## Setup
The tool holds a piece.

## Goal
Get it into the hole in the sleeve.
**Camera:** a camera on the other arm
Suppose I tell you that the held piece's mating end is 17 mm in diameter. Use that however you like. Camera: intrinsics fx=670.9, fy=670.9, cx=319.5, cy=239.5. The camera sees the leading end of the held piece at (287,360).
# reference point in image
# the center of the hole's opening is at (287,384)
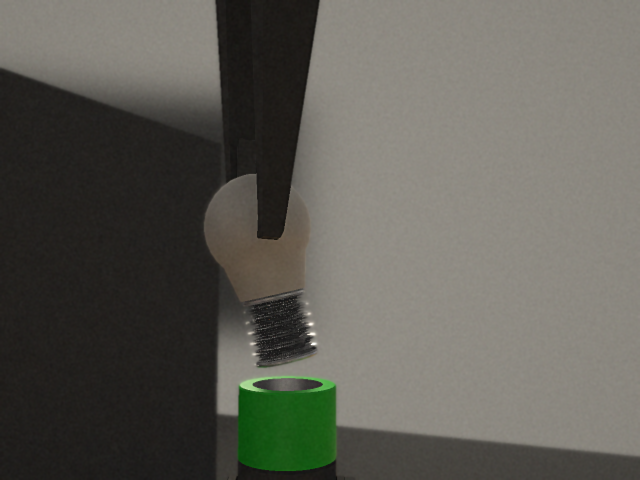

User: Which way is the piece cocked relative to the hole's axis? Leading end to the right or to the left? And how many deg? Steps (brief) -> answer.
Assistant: Leading end at (287,360)
30 mm back along its center line: (262,245)
If it were straight, that would be at (288,242)
The difference has a component of 26.5 px to the left
At about 3.92 px/mm, that's 26.5 / 3.92 = 6.8 mm
Its back end leans asin(6.8 / 30) = 13° that way, so its leading end points to the right
Answer: 13° right
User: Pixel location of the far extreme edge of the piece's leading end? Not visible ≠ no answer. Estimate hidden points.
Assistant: (287,356)
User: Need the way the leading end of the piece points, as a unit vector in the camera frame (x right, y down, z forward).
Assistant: [0.22, 0.97, -0.05]
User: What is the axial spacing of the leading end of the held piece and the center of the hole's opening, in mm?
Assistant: 6.1
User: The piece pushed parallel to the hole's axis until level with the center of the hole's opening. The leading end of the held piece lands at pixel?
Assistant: (287,384)
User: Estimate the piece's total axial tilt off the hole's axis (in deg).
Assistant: 13
